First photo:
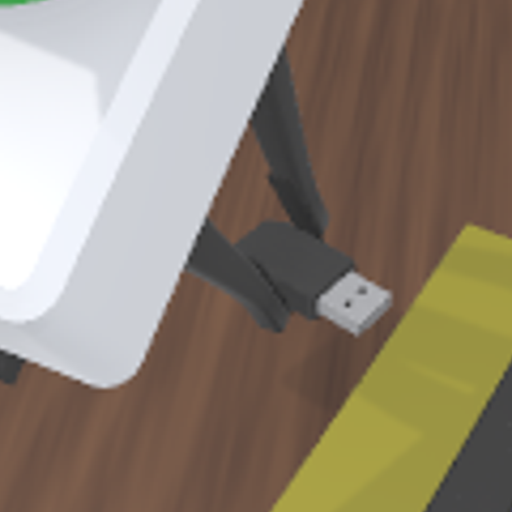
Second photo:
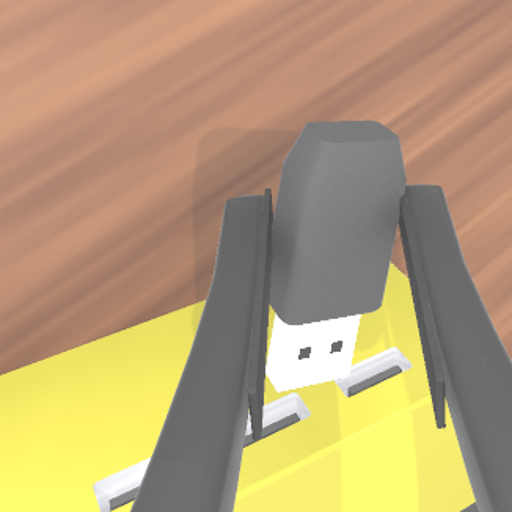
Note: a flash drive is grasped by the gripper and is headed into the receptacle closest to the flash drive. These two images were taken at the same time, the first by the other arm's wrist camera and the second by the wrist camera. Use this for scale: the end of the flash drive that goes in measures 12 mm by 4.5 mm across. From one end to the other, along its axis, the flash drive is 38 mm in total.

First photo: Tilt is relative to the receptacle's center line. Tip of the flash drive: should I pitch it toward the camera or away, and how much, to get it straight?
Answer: Away, 8°

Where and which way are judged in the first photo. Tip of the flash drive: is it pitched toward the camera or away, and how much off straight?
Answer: Toward, 8°

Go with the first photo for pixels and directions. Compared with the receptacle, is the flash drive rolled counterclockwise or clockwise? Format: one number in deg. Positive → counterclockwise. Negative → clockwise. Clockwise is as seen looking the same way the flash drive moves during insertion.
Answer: -2

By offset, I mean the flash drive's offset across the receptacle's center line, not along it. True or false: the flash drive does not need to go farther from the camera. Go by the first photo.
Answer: True

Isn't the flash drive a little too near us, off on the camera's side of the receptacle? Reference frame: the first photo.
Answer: No

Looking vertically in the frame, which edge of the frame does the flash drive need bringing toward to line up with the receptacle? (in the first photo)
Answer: The bottom edge

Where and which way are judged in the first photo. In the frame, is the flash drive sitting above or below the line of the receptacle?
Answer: Above

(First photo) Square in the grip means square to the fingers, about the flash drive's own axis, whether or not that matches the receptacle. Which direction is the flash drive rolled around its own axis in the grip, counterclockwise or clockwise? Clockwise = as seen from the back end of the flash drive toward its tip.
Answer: counterclockwise
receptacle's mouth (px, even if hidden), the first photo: (395, 351)
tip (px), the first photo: (375, 315)
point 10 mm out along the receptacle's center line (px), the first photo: (355, 336)
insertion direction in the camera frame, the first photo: [0.90, 0.32, -0.30]
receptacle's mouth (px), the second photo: (266, 420)
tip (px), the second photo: (307, 375)
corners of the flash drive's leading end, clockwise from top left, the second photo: (264, 372), (334, 357), (349, 377), (277, 393)
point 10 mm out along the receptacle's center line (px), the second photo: (265, 364)
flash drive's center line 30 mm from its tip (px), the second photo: (342, 184)
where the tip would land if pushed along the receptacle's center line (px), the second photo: (307, 419)
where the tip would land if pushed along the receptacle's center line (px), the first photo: (406, 327)
